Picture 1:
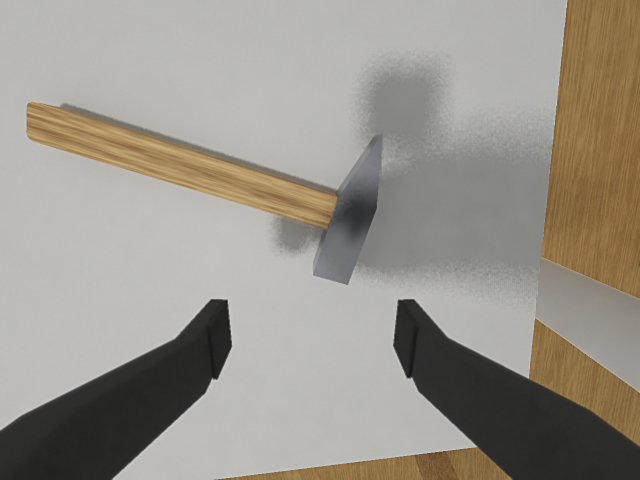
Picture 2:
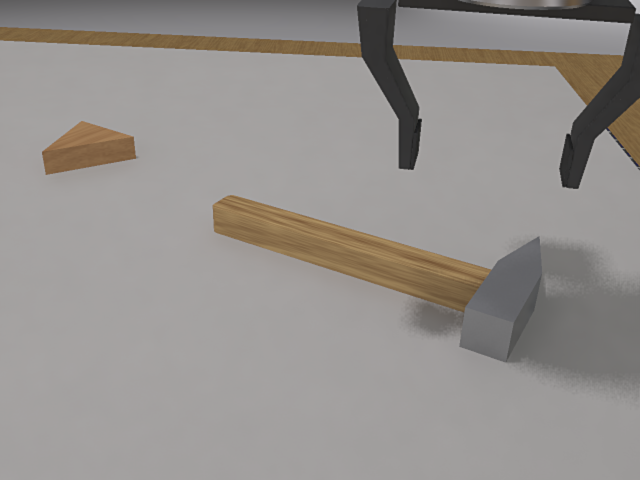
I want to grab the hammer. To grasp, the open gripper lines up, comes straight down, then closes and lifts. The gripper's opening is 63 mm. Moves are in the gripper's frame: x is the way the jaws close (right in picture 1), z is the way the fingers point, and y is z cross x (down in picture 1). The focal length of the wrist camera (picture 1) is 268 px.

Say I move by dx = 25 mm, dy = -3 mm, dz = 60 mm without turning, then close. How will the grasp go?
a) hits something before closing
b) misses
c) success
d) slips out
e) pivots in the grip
b

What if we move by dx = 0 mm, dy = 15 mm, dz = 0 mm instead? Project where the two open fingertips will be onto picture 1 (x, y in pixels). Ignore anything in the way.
(233, 356) and (391, 355)

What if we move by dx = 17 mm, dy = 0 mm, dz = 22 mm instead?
(282, 295) and (418, 295)
